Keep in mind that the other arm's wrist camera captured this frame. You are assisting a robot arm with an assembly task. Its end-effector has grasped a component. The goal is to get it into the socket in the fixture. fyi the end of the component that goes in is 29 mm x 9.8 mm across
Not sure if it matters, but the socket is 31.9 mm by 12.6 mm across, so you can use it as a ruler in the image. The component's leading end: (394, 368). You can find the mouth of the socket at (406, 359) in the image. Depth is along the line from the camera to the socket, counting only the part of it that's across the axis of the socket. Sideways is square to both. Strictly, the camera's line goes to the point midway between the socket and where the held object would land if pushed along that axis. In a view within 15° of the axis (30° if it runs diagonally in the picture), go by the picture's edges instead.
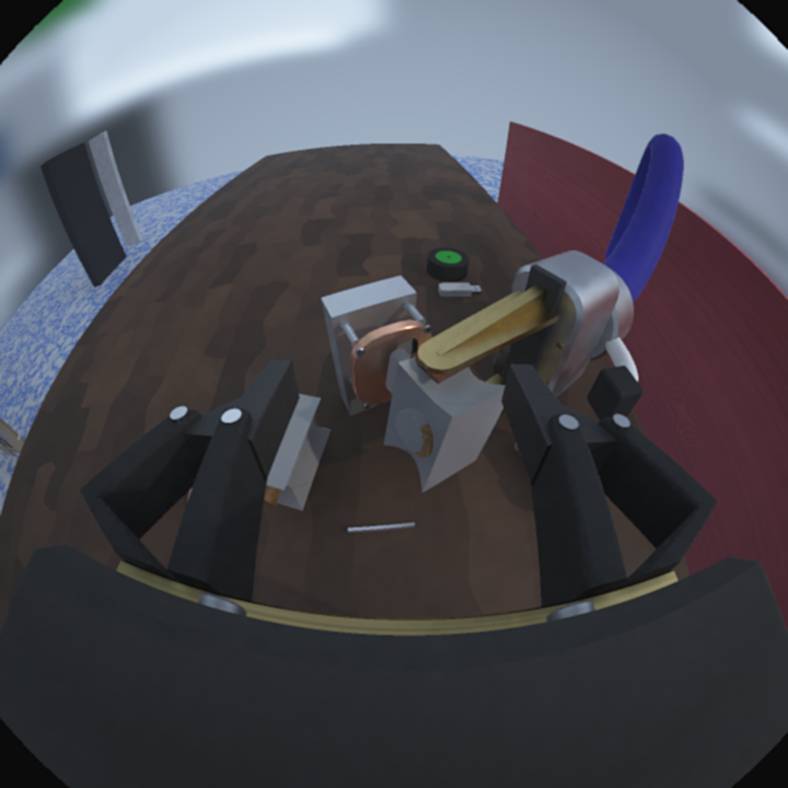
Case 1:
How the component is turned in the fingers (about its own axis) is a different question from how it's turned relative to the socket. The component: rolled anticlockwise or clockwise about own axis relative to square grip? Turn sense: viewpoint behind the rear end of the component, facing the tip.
clockwise

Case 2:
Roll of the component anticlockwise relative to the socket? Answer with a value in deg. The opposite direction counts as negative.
-12

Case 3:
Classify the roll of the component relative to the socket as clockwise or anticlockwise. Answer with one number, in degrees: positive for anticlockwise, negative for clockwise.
-12

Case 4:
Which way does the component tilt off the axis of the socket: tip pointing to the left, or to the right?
left

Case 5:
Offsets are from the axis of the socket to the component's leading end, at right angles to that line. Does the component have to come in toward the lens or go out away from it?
out

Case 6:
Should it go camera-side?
No.

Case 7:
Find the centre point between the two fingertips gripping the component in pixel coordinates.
(421, 413)

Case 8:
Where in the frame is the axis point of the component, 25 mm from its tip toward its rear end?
(421, 396)

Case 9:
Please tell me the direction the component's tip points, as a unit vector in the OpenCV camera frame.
[-0.57, -0.62, 0.54]

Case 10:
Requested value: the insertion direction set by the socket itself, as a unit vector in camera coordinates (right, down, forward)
[-0.44, -0.72, 0.54]

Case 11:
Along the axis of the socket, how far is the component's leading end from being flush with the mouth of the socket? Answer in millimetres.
3.6 mm

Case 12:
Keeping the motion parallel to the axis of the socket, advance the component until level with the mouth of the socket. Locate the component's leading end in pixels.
(391, 364)
